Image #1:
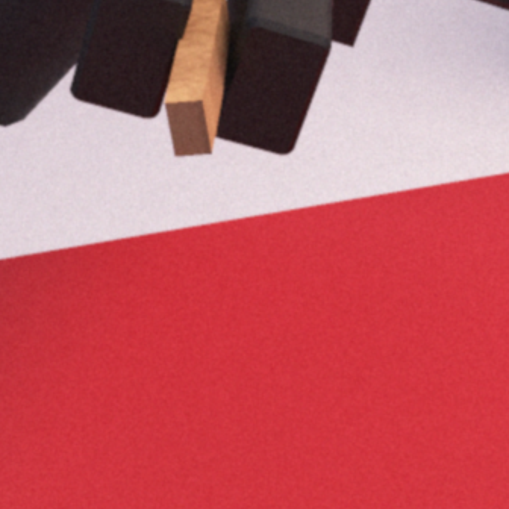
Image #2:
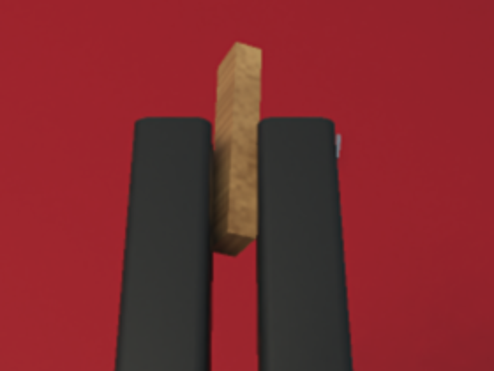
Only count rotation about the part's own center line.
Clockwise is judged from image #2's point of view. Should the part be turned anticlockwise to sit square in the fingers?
yes
